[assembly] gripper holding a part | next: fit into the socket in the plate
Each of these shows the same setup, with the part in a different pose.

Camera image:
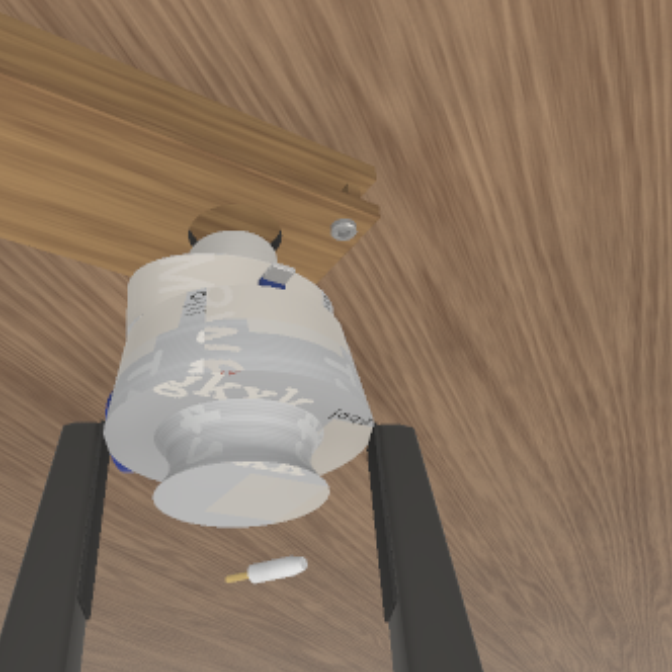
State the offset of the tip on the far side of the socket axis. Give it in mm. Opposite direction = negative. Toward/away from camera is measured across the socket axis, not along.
-9.4
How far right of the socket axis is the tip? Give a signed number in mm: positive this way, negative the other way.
-0.6
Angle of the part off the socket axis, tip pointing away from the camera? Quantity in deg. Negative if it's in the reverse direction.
0
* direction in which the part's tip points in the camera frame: [-0.04, -0.89, 0.45]

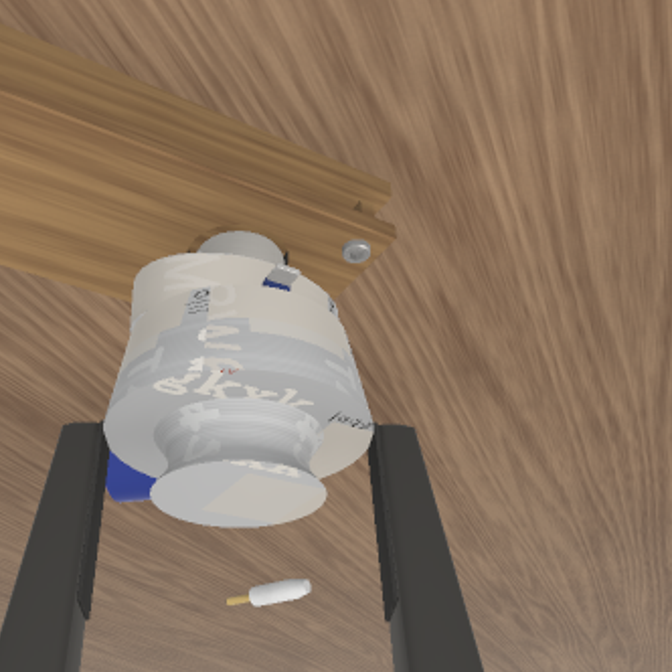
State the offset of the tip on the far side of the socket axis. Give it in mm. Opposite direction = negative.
-0.1
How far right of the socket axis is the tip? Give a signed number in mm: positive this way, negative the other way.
0.3
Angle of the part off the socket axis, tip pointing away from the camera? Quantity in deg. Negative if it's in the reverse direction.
0
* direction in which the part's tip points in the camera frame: [0.00, -0.89, 0.46]

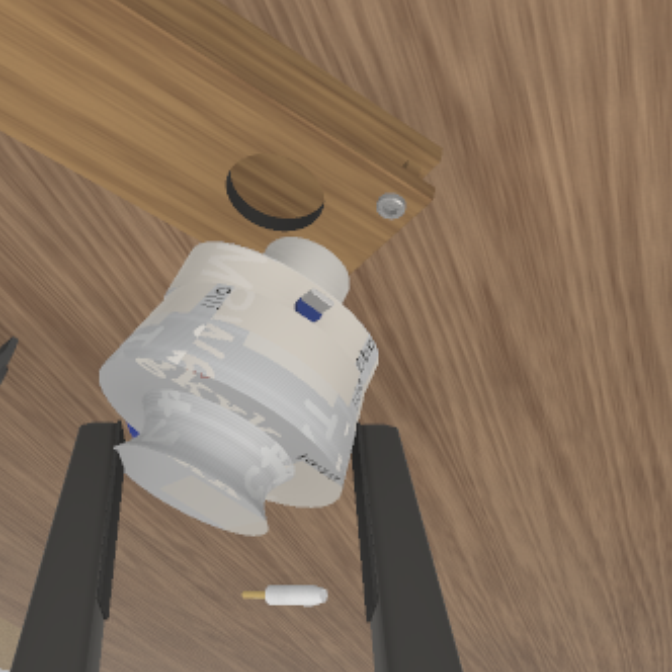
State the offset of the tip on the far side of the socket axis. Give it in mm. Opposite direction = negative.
1.5
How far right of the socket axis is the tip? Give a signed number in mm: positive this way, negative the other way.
10.4
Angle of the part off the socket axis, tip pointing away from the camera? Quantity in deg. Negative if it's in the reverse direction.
-7
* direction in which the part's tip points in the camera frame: [0.43, -0.83, 0.36]

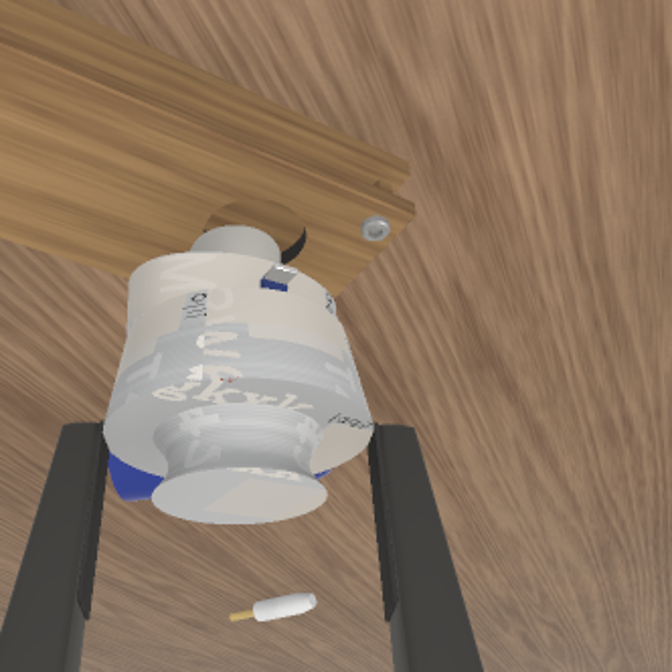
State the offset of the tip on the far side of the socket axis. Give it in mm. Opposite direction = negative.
1.5
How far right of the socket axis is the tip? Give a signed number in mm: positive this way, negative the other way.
-3.8
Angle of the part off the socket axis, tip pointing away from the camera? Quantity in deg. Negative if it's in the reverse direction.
-6
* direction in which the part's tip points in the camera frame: [-0.02, -0.91, 0.41]

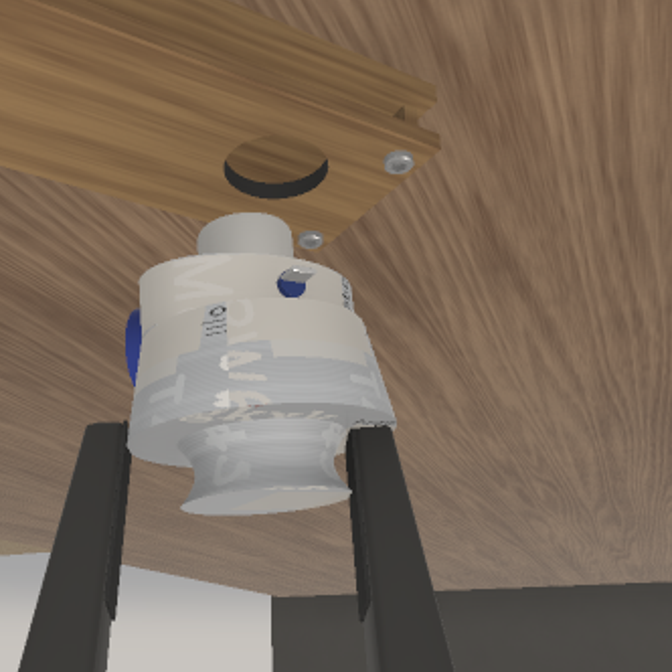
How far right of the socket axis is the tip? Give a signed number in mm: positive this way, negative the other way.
-6.0
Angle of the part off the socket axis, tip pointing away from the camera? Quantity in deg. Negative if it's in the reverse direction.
-3
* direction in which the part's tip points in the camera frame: [-0.08, -0.97, 0.25]

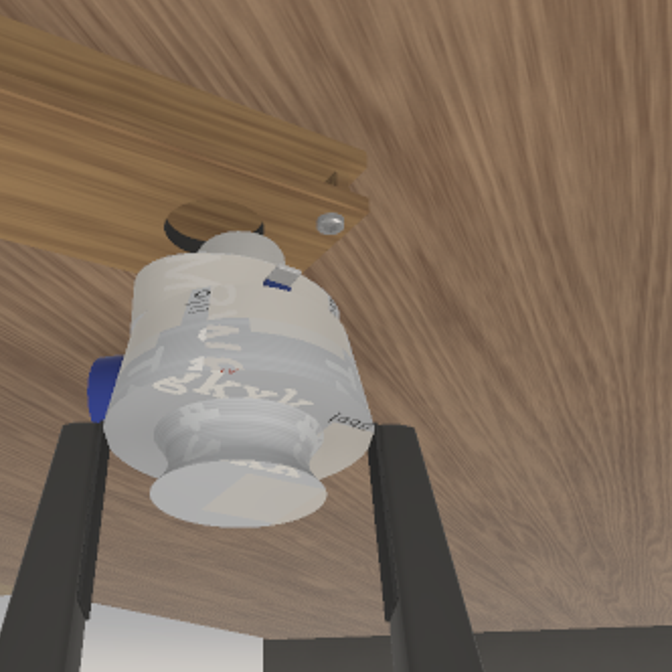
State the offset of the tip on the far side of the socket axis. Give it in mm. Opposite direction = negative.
-0.5
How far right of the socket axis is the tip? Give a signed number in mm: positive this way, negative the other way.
5.2
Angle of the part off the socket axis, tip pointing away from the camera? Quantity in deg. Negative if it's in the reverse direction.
7
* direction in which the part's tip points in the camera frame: [0.00, -0.89, 0.46]

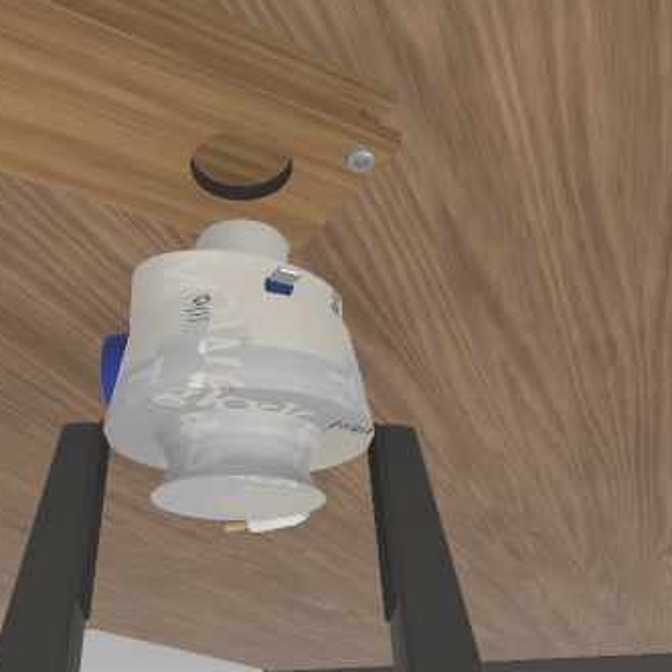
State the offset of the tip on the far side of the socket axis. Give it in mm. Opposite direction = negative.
2.9
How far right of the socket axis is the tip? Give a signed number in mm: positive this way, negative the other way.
0.1
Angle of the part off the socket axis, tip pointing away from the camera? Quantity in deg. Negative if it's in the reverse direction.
-3
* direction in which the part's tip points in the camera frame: [0.01, -0.94, 0.35]

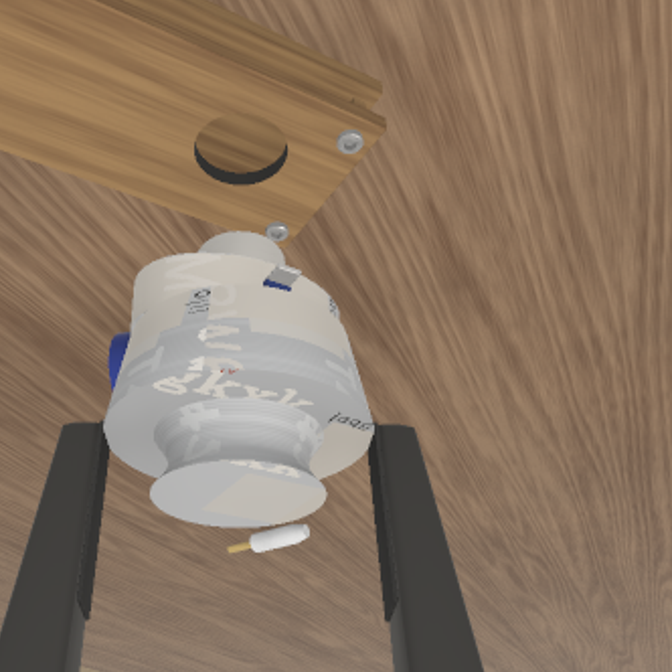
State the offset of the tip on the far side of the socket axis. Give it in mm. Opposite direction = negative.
0.0
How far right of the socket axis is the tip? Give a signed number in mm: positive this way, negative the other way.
0.0
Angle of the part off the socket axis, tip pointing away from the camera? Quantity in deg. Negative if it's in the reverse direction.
0
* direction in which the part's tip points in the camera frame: [0.00, -0.89, 0.46]
